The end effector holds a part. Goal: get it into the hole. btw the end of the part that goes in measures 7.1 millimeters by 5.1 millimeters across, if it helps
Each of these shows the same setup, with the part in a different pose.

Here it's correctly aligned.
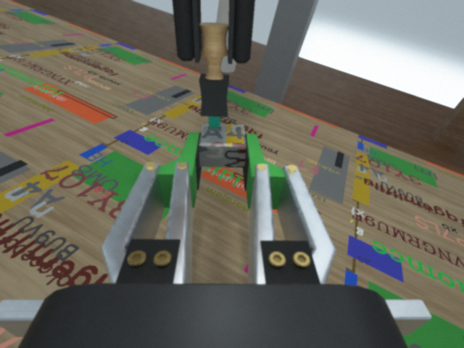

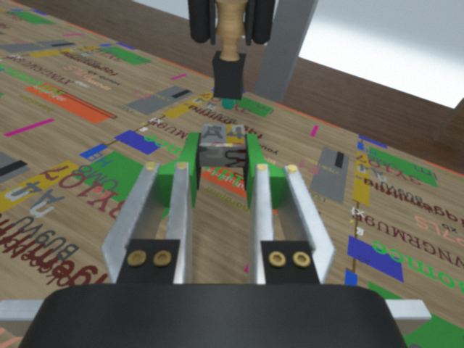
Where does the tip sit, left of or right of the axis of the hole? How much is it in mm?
right, 8.1 mm
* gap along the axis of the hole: 12.4 mm

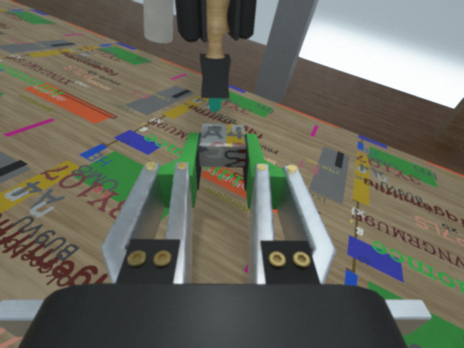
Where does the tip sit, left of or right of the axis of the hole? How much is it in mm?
right, 0.3 mm
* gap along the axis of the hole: 10.6 mm

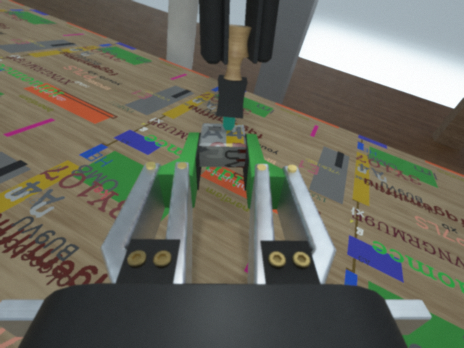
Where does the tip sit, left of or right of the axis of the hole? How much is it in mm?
right, 8.5 mm
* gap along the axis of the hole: 0.3 mm

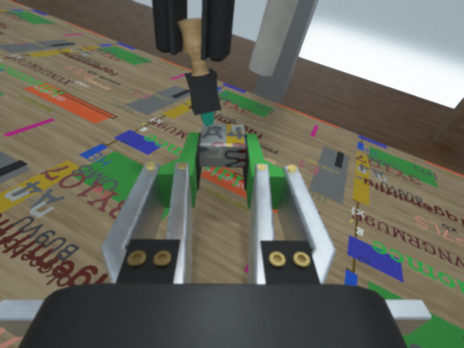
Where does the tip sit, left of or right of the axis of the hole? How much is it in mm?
left, 3.6 mm
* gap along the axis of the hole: 2.5 mm

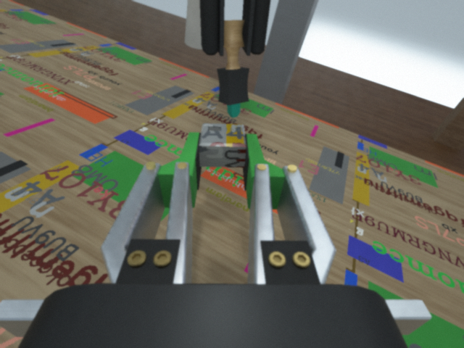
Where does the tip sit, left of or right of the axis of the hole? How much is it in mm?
right, 12.3 mm
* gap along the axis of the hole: 0.4 mm

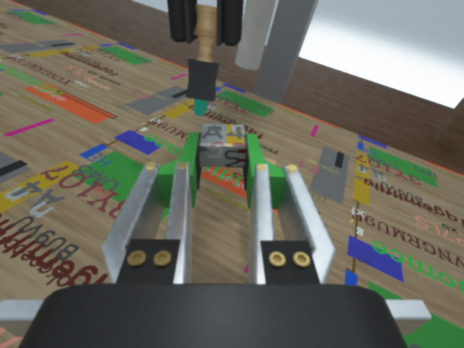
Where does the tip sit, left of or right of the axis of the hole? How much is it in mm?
left, 8.9 mm
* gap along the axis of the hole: 7.7 mm

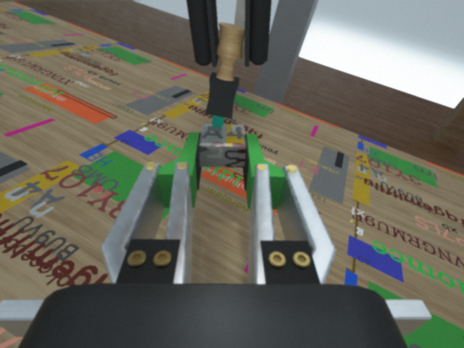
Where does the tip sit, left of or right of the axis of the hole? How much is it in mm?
right, 1.4 mm
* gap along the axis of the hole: 0.7 mm
